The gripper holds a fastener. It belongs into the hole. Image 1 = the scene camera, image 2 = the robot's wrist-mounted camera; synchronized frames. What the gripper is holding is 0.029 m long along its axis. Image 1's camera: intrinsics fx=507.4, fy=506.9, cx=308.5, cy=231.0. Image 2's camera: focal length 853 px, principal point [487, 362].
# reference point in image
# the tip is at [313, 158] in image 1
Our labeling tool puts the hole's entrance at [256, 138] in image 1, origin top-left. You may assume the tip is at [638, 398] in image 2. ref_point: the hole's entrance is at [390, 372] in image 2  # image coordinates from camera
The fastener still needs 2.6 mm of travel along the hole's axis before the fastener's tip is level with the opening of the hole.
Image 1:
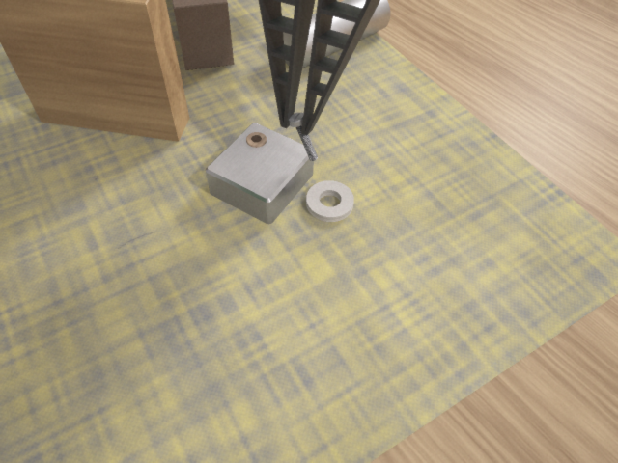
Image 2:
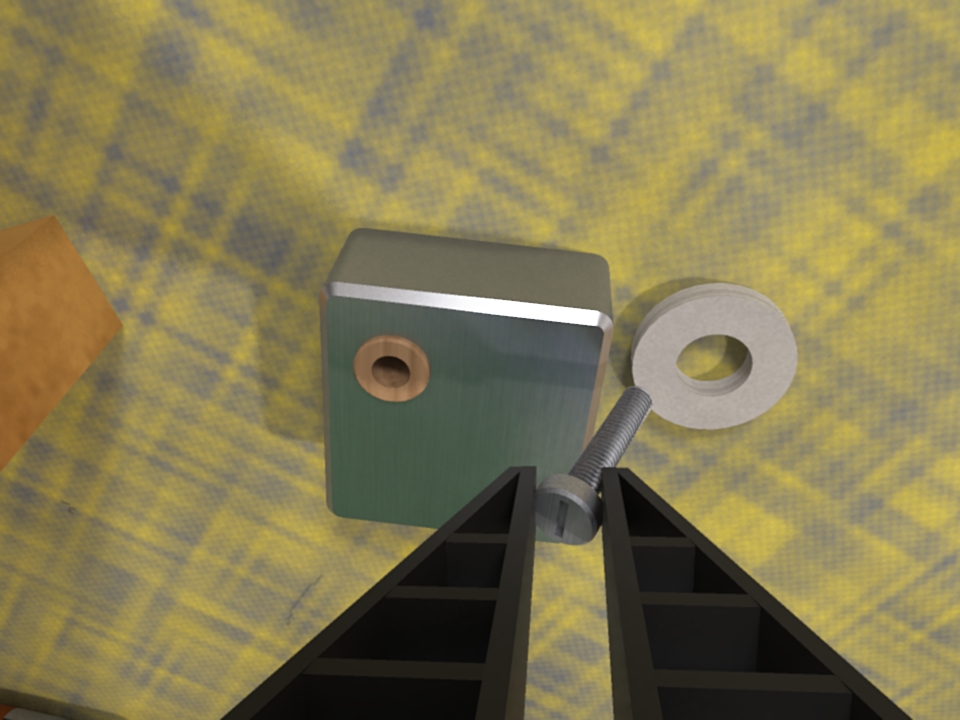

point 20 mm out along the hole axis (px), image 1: [254, 112]
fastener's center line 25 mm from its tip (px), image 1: [298, 122]
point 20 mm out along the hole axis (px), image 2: [365, 454]
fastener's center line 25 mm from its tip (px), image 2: [572, 501]
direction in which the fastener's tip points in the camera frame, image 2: [0.47, -0.51, 0.72]
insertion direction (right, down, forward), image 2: [0.08, -0.56, 0.83]
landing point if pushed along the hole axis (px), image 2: [637, 388]
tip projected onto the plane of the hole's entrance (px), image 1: [313, 161]
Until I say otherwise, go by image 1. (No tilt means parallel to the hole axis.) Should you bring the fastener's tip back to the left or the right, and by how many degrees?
The left, 21°
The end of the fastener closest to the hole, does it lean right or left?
It leans right.
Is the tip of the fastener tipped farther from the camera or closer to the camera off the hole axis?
closer
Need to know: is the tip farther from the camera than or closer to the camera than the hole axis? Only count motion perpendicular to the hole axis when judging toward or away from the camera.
closer
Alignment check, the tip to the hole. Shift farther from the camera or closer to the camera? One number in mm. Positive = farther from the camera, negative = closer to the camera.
+19.5
